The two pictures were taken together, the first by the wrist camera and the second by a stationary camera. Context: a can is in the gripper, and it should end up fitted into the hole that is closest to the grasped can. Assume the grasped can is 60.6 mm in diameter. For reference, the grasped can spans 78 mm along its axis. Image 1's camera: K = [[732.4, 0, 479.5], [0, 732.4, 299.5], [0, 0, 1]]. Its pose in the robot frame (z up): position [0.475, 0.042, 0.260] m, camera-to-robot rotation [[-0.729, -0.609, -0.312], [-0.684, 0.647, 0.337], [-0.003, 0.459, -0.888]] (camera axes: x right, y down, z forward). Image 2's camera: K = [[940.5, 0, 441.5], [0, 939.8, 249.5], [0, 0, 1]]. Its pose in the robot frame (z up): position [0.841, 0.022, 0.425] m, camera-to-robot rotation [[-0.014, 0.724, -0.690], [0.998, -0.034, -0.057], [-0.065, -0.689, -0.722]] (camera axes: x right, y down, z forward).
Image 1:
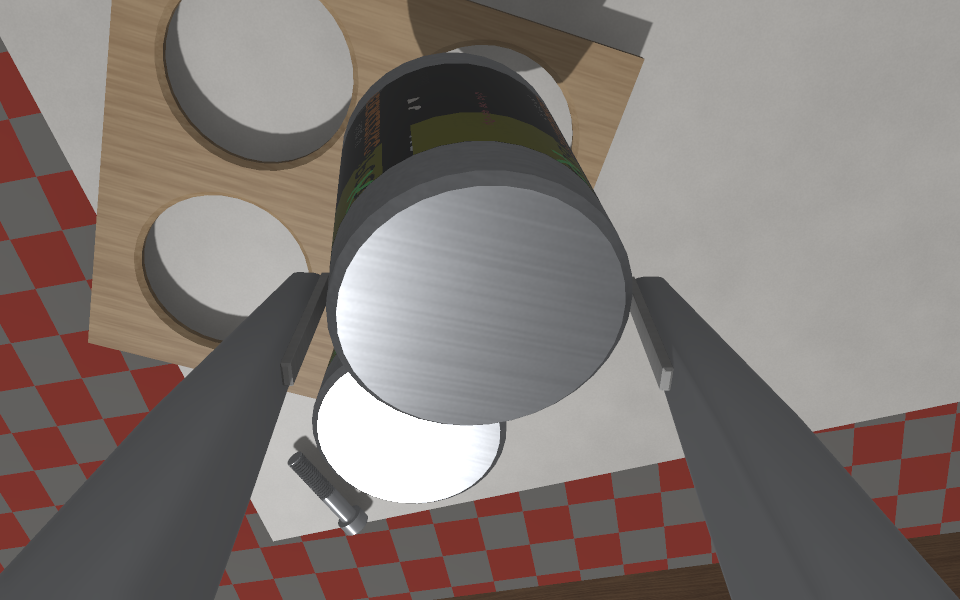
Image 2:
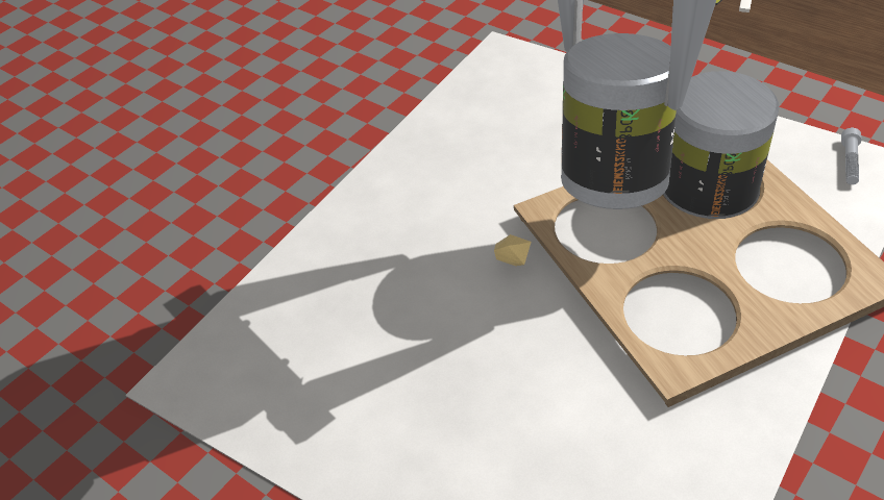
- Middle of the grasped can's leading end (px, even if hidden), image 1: [450, 159]
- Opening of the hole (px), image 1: [482, 141]
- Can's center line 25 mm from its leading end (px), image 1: [458, 198]
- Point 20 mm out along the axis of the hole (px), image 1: [482, 158]
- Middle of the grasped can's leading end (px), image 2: [614, 181]
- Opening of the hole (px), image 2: [605, 224]
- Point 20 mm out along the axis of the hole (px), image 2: [607, 200]
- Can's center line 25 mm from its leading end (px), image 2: [616, 143]
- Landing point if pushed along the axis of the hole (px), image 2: [609, 237]
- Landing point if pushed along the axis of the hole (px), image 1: [456, 120]

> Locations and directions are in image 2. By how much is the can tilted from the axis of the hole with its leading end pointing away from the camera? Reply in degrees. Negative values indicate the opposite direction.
-9

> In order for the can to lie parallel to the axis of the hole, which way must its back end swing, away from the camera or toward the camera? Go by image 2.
Toward

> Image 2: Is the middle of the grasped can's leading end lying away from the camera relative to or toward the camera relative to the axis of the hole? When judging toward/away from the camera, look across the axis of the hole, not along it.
Toward

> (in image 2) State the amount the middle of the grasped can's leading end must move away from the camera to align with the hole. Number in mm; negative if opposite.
11.1

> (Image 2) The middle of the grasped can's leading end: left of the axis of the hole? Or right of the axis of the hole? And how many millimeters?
2.8 mm right

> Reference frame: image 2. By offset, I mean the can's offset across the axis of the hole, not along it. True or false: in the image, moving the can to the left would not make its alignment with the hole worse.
True

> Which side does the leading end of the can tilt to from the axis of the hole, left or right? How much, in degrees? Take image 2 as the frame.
1° right

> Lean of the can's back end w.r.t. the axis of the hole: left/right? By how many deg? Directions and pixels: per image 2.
1° left

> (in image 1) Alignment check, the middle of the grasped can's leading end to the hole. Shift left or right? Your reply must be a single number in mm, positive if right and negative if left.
8.9
